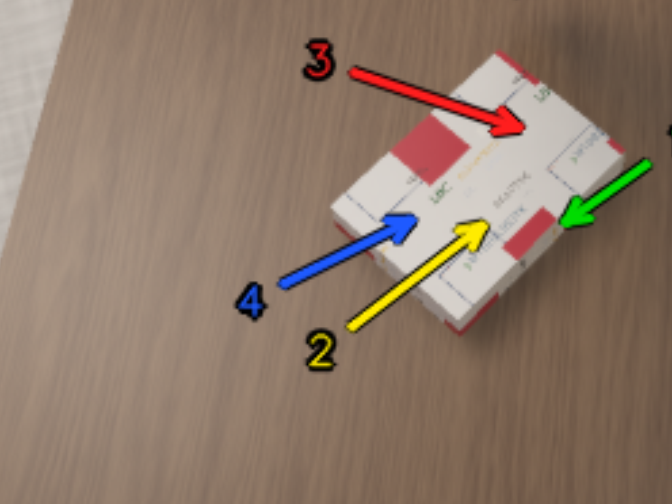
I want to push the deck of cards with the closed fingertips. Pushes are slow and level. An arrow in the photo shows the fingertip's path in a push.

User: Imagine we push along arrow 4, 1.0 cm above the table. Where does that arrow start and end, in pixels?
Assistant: From [283, 284] to [411, 220]

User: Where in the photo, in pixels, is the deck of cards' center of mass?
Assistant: [480, 188]

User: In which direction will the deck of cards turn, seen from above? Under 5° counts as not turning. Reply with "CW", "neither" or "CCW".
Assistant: neither
